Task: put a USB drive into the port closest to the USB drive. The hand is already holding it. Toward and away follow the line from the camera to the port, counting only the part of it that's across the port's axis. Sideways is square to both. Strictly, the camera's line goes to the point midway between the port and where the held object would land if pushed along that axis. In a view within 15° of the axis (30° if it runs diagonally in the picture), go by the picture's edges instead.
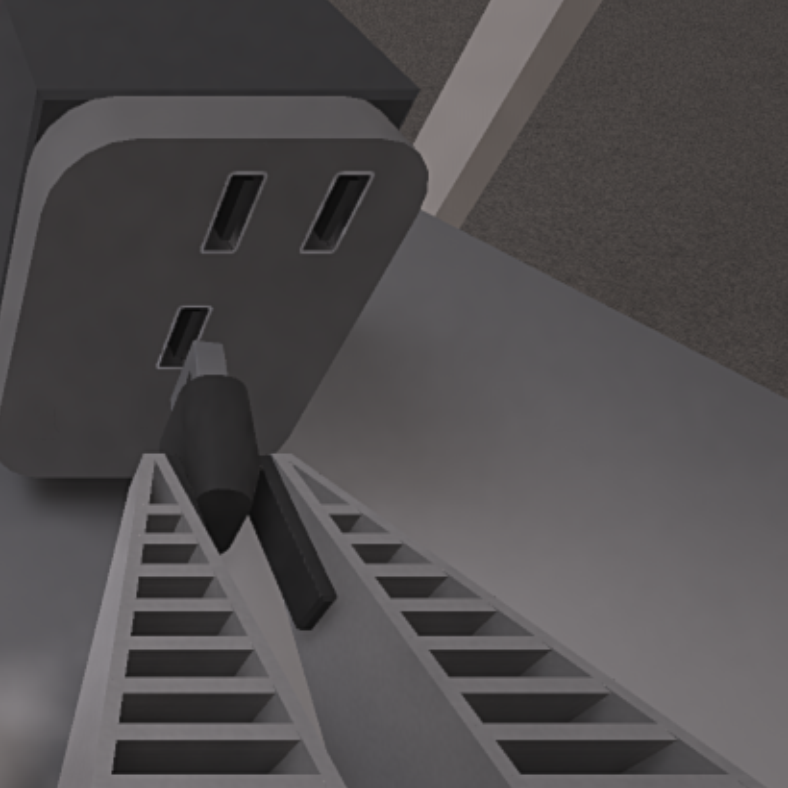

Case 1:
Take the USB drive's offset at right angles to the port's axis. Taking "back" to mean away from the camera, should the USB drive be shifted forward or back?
back
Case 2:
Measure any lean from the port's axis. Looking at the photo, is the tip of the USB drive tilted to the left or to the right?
To the right.
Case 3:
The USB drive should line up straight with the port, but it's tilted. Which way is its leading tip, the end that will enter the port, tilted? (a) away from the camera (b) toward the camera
a
